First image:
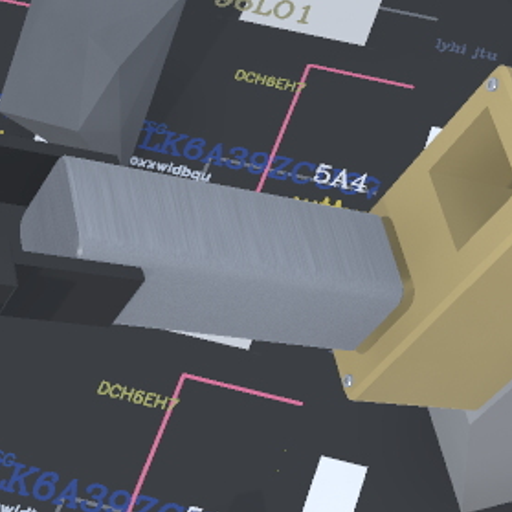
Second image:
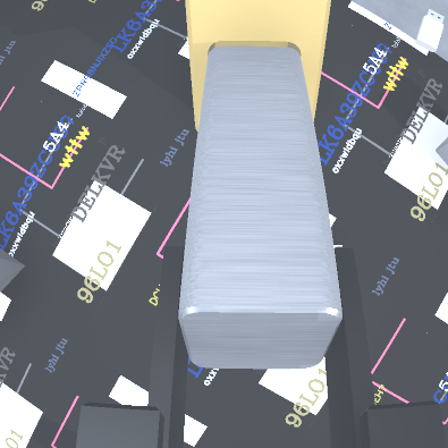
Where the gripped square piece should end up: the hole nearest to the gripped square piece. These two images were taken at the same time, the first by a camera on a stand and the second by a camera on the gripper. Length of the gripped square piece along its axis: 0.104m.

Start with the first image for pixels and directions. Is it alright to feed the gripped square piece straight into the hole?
Yes. It's lined up and straight, so slide it straight in.
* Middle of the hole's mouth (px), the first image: [373, 285]
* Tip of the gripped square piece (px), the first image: [364, 283]
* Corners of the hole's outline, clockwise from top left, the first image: [388, 208], [418, 299], [357, 360], [331, 272]
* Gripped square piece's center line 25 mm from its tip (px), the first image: [297, 272]
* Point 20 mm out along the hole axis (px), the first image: [319, 277]
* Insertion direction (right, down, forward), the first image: [0.79, 0.10, 0.61]
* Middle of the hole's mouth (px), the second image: [253, 79]
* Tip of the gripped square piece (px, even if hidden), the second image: [253, 83]
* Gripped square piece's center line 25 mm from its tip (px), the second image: [254, 122]
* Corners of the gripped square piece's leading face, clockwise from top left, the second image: [209, 47], [299, 48], [292, 117], [212, 116]
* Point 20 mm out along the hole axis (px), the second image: [254, 109]
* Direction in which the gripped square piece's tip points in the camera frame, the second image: [0.01, -0.83, 0.55]
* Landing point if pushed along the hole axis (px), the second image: [253, 79]
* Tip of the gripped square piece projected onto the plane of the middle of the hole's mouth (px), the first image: [373, 284]
